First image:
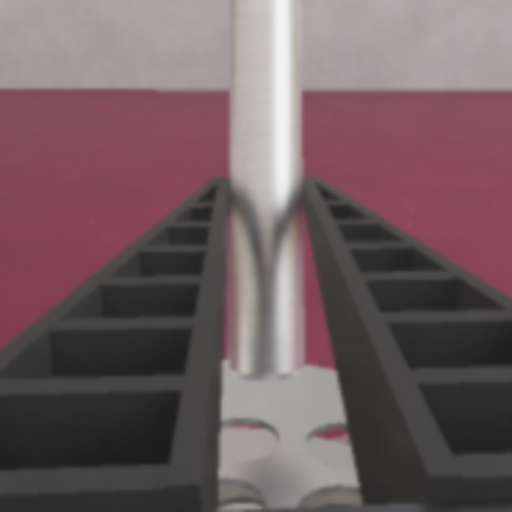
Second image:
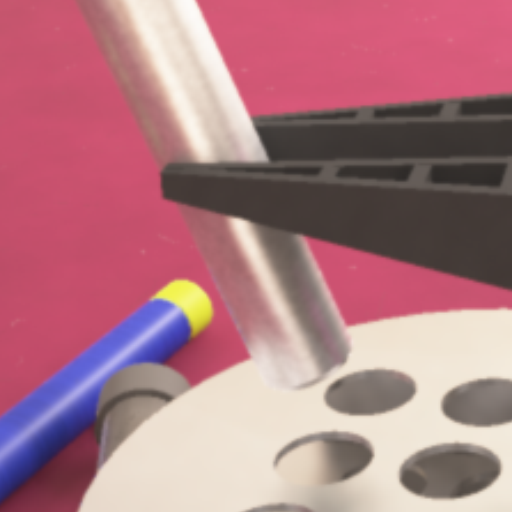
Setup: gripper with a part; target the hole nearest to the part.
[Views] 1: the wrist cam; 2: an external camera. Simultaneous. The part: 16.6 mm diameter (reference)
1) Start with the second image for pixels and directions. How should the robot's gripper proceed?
Swing the part's back end 16° to the right and 6° nearer to the camera, pivoting on its tip. Move the part 6.1 mm nearer to the camera. Then guide it straight in.
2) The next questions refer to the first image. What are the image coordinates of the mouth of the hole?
[239, 438]
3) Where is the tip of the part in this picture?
[266, 375]
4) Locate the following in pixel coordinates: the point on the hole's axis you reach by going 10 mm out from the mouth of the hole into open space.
[239, 396]
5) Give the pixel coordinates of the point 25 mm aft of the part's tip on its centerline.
[266, 259]
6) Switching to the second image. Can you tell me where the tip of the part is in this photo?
[312, 370]
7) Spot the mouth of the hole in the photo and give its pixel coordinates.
[324, 457]
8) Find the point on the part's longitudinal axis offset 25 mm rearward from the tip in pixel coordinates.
[251, 242]
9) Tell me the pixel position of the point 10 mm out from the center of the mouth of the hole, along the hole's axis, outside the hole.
[316, 407]
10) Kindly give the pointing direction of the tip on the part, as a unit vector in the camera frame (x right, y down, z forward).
[0.36, 0.86, 0.36]
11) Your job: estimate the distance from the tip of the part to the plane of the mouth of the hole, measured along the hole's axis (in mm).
13.9
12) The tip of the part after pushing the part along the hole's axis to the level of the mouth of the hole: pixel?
[322, 439]
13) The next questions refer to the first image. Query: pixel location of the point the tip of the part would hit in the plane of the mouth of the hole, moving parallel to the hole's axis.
[266, 433]
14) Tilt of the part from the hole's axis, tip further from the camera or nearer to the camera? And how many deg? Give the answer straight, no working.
17° nearer
